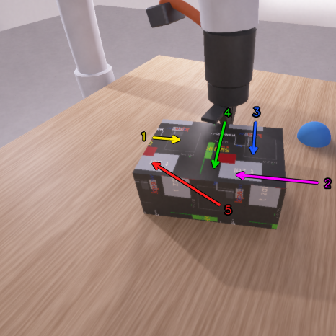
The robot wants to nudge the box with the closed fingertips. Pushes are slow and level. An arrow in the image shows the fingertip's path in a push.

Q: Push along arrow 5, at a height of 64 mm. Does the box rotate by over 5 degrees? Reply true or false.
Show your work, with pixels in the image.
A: The push goes from (219, 204) to (153, 163).
In the image, it goes mostly left.
The center of mass is at (215, 169). Projected to the push's height, it's at (215, 153).
The push's line passes below the center of mass.
Pushing left, below the center of mass, turns it clockwise.
Answer: true
